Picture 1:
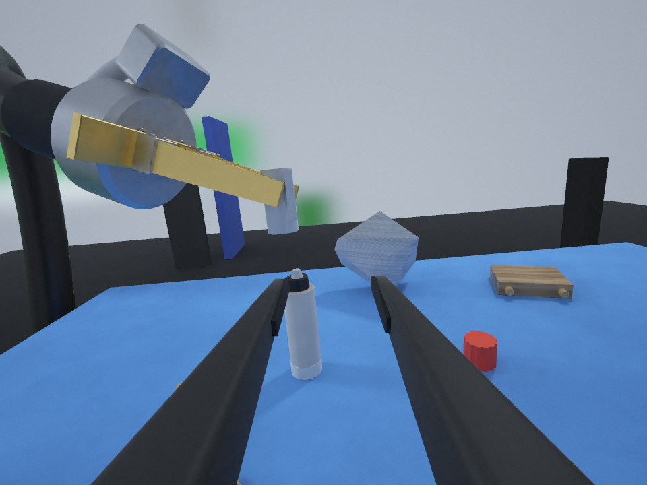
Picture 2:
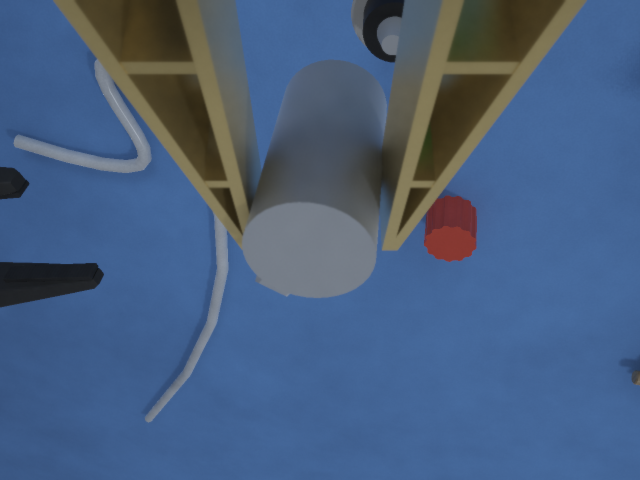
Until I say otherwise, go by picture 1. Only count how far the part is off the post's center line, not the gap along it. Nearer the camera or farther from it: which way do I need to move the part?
Farther from it.

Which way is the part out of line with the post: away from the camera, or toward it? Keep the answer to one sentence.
It is out of line toward the camera.

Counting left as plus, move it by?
-5.4 mm

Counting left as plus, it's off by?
5.4 mm

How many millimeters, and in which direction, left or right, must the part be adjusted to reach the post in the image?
5.4 mm, right

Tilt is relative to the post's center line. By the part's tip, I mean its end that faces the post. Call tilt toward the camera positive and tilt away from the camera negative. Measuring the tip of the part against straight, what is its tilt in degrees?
+4.0°
